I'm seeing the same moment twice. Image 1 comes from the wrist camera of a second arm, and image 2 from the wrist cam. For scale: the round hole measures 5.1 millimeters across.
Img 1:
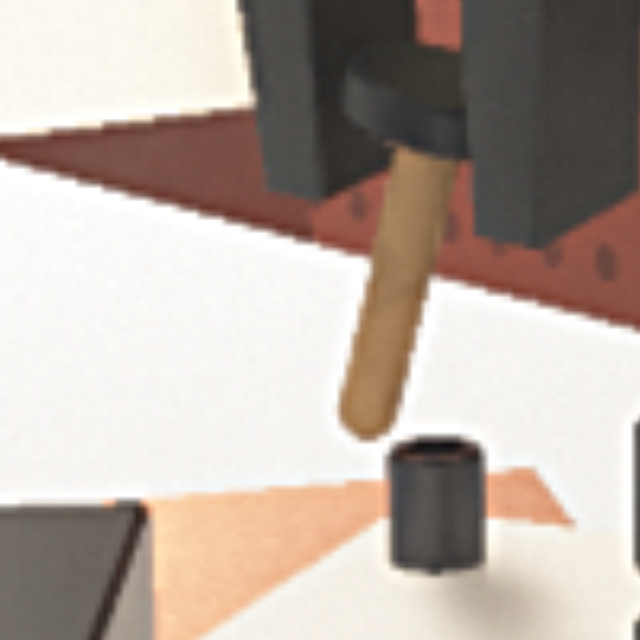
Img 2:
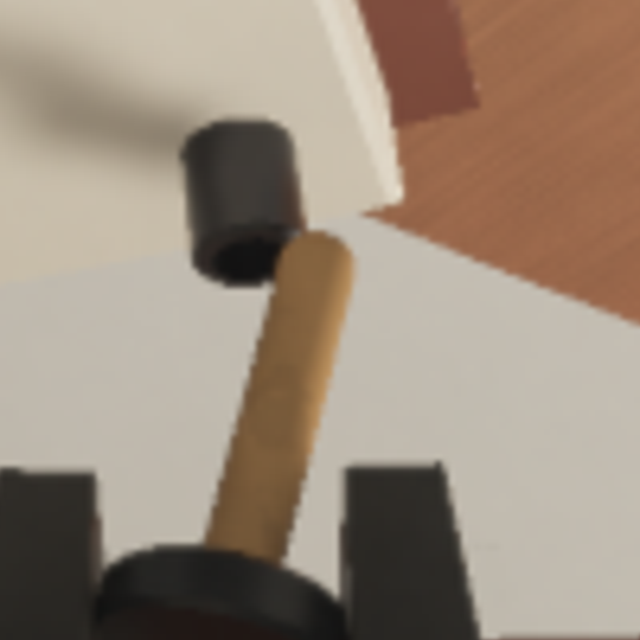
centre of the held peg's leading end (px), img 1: [361, 436]
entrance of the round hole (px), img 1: [434, 446]
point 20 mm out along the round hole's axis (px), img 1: [426, 184]
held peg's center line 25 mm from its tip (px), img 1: [433, 132]
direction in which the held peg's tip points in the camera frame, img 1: [-0.22, 0.93, 0.30]
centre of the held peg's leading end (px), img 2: [324, 238]
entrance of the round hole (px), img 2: [250, 260]
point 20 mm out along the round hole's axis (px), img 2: [284, 540]
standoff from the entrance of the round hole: 0.9 mm
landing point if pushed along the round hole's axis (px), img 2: [323, 227]
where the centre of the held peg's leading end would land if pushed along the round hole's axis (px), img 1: [362, 447]
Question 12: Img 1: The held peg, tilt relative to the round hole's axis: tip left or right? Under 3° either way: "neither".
left
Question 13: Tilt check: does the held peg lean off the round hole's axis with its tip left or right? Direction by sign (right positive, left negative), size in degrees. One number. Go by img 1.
-13.8
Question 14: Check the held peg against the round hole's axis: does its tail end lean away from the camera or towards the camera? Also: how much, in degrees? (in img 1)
towards, 12.3°
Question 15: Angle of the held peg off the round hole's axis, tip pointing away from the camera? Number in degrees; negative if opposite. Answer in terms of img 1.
+12.3
